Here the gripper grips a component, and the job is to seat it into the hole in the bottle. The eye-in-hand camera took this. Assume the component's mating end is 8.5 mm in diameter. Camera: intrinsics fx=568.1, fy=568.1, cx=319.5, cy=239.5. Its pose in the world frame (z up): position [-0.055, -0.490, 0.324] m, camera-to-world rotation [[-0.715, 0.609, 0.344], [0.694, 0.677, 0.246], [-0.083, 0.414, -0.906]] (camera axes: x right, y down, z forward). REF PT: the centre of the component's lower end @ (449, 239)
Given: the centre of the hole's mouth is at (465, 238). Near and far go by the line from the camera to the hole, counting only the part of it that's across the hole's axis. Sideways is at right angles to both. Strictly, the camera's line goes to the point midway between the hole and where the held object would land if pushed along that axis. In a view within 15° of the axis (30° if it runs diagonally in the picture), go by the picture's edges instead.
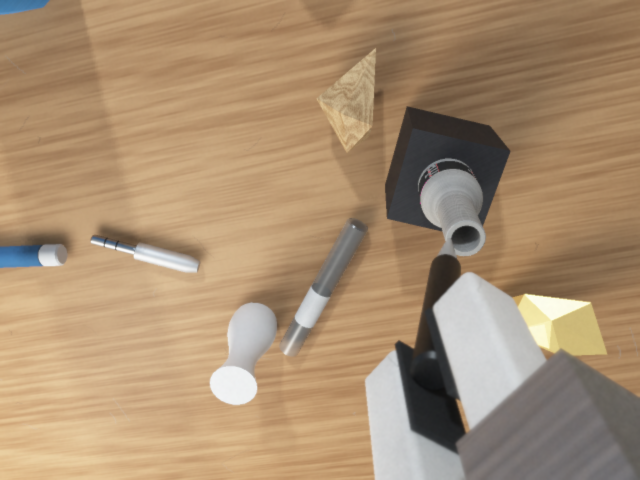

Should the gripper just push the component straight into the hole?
Not yet. Tilt the component's rear end 6° to the right and 10° further from the camera, pivoting on its leading end. Move the component 5.9 mm to the right and 8.9 mm further from the camera. Then slide it straight in.
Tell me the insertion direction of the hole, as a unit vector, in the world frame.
[0.00, 0.00, -1.00]
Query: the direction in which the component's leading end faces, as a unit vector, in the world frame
[-0.04, 0.20, -0.98]
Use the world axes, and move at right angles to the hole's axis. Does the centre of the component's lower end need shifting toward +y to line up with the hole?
yes
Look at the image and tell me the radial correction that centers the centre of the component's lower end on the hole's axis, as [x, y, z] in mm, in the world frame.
[-2.1, 10.5, 0.0]
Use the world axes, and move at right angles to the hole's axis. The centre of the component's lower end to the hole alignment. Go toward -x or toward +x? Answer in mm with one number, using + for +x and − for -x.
-2.1
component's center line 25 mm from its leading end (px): (446, 262)
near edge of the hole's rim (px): (461, 226)
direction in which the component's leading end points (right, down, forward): [0.25, -0.30, 0.92]
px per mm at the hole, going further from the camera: 2.3
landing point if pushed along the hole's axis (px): (444, 224)
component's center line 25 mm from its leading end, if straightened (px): (458, 271)
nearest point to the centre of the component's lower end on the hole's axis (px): (471, 255)
